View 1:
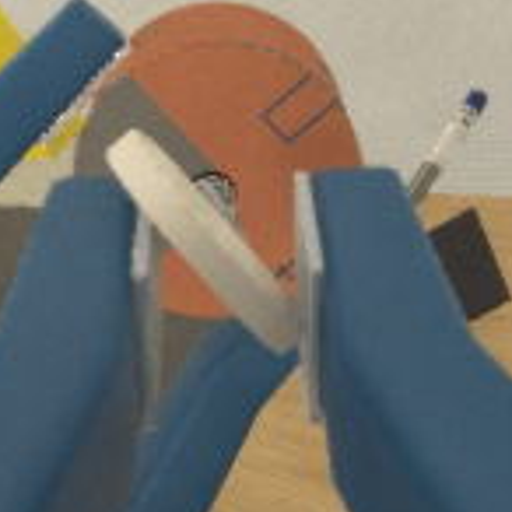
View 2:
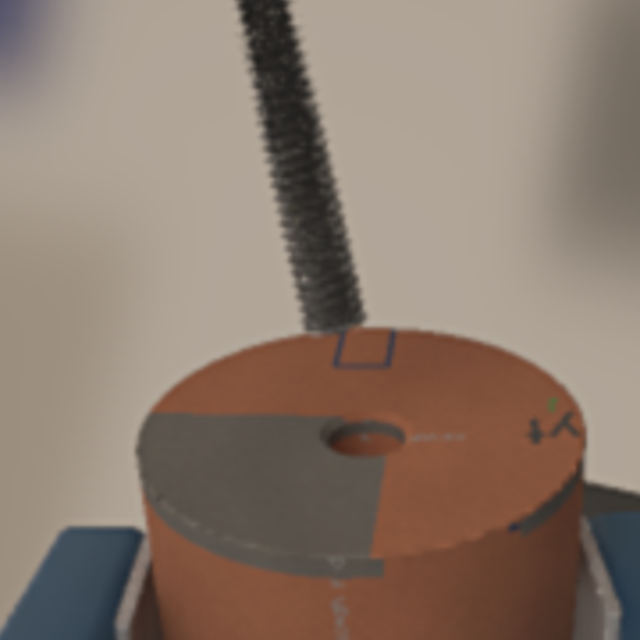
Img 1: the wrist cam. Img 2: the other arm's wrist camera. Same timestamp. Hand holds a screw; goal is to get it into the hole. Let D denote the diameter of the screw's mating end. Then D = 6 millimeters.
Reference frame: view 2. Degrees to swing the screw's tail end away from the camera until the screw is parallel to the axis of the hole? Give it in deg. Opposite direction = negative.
-10
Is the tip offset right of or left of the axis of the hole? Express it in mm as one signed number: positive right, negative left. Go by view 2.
-2.2
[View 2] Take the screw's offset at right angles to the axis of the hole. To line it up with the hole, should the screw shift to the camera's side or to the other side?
the camera's side
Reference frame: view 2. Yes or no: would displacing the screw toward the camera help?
Yes
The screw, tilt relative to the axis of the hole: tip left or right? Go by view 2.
right
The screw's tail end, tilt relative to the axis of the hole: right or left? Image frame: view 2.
left
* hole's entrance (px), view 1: [213, 196]
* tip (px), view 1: [212, 197]
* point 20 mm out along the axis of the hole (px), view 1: [212, 250]
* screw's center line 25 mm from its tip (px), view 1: [210, 220]
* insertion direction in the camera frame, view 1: [0.04, -0.20, 0.98]
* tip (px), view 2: [335, 326]
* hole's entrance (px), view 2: [366, 433]
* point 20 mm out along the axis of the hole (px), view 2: [357, 222]
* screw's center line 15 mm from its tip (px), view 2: [298, 159]
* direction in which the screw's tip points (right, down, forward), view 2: [0.22, 0.94, 0.28]
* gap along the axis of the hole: 9.5 mm
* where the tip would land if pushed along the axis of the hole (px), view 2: [341, 420]
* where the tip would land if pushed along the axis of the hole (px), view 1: [212, 174]
